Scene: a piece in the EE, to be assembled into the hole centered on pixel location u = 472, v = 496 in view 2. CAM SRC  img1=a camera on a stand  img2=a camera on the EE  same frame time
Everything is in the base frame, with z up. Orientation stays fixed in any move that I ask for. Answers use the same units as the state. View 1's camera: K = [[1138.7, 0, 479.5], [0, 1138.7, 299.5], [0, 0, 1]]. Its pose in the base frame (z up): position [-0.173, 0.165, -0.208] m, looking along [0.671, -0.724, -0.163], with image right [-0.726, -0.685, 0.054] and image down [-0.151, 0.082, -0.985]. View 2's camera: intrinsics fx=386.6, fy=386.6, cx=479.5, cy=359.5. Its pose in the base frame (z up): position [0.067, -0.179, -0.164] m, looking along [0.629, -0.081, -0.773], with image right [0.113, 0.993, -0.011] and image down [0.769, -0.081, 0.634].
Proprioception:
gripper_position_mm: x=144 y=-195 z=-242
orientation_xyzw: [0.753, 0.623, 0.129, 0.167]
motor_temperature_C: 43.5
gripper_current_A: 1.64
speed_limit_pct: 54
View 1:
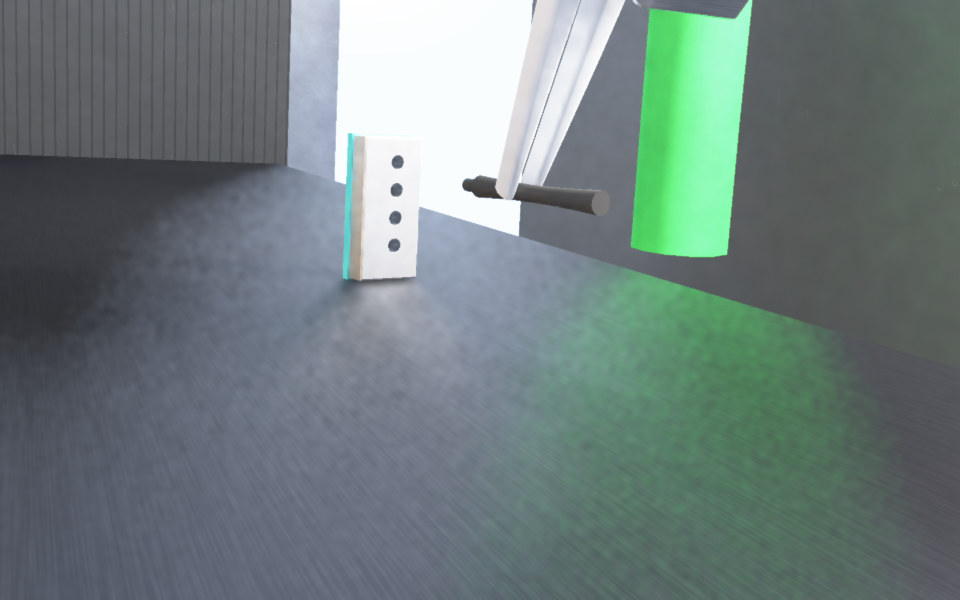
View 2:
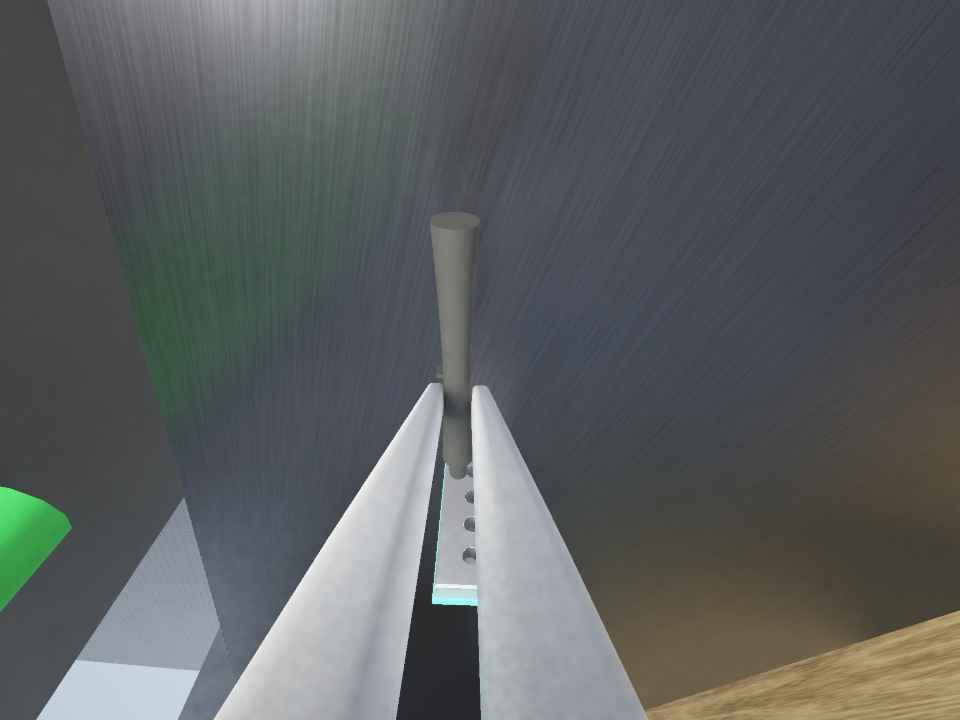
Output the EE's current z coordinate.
-242 mm

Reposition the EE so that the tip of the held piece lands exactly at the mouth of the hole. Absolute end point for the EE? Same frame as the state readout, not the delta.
x=191 y=-197 z=-262

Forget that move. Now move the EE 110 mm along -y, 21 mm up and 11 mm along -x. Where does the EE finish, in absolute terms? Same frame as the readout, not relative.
x=133 y=-305 z=-221
